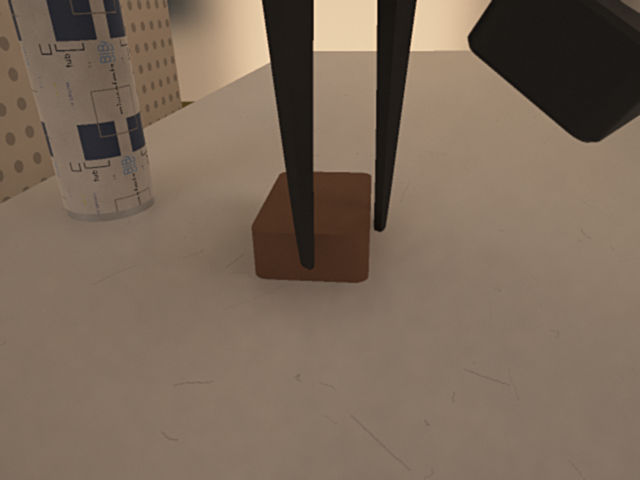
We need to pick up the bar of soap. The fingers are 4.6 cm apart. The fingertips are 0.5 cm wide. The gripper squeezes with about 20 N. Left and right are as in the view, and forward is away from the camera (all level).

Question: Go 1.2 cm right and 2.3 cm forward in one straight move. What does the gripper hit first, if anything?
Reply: The bar of soap
